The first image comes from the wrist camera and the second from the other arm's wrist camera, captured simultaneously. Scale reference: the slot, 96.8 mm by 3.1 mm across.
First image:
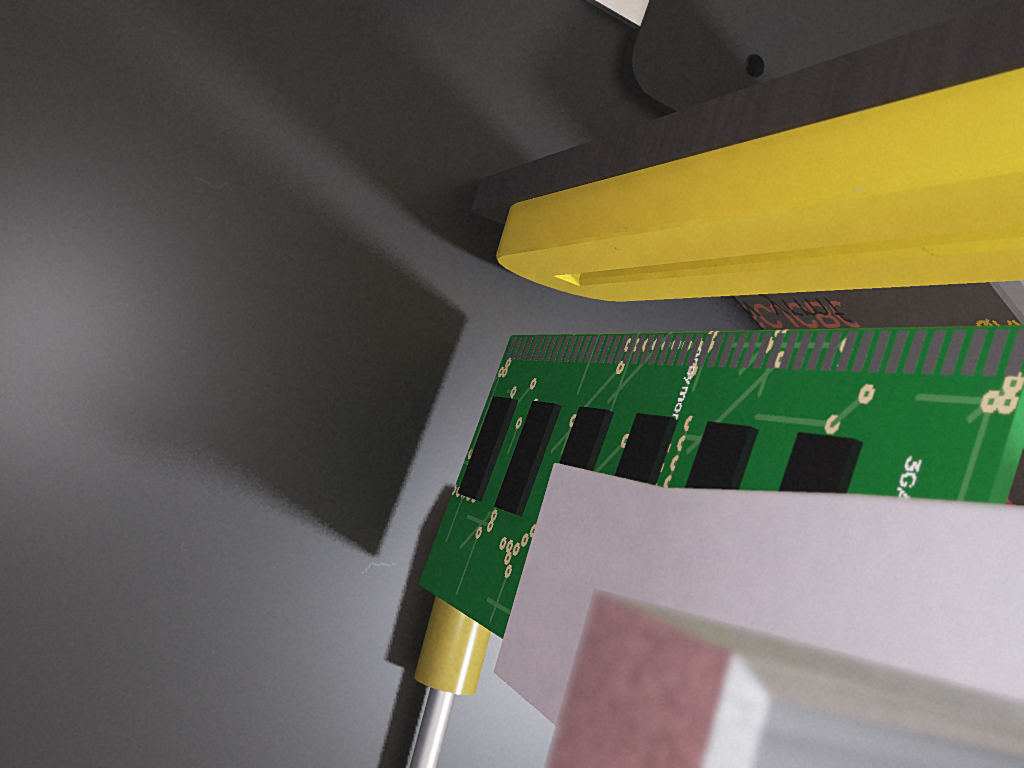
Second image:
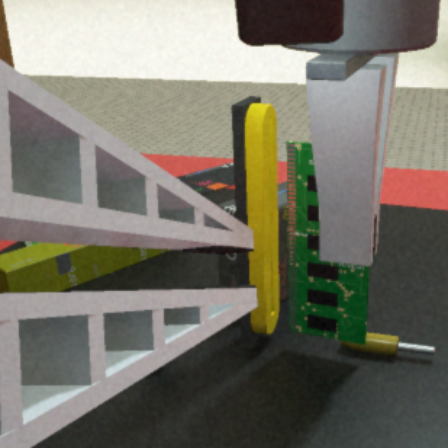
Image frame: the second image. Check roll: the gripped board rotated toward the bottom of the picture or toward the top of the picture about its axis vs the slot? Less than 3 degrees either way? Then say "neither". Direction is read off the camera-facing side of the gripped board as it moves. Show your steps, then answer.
Across its leading end, its midline runs from (287, 146) to (289, 325)
Matched to the slot, that would run from (287, 146) to (289, 326)
So it's rolled about 1° toward the bottom of the picture
Answer: neither
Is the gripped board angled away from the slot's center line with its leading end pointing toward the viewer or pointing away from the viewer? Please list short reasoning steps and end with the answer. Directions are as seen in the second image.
If it were straight, the gripped board would be seen about 74° from end-on
It's seen about 70° from end-on
Its back end leans 74 - 70 = 4° toward the viewer, so its leading end points away from the viewer
Answer: Away
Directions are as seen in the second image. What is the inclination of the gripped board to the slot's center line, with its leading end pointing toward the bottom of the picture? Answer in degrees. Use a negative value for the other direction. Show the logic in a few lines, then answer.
Leading end at (288, 242)
10 mm back along its center line: (308, 245)
If it were straight, that would be at (309, 244)
The difference has a component of 0.5 px toward the bottom of the picture
At about 2.17 px/mm, that's 0.5 / 2.17 = 0.2 mm
Its back end leans asin(0.2 / 10) = 1° that way, so its leading end points toward the top of the picture
Answer: -1
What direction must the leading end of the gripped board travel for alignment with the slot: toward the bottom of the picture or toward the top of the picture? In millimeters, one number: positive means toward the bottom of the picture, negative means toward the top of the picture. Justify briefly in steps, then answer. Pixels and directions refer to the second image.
Leading end at (288, 242), slot at (271, 222)
Gap along the axis ≈ 9.3 mm
Pushed straight in, it lands at (269, 240)
Its miss has a component of 17.5 px toward the bottom of the picture
Scale that way ≈ 2.13 px/mm
Offset = 17.5 / 2.13 = 8.2 mm
Answer: -8.2
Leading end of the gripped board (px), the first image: (685, 333)
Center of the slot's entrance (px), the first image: (775, 260)
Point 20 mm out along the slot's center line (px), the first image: (724, 442)
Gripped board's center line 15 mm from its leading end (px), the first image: (640, 462)
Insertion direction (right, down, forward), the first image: [0.28, -0.96, 0.09]
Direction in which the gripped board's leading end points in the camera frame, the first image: [0.34, -0.93, 0.12]
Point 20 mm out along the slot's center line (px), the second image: (312, 227)
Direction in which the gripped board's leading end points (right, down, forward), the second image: [-0.93, -0.15, 0.33]
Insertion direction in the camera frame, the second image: [-0.96, -0.12, 0.27]
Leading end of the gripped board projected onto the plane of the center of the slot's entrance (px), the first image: (708, 253)
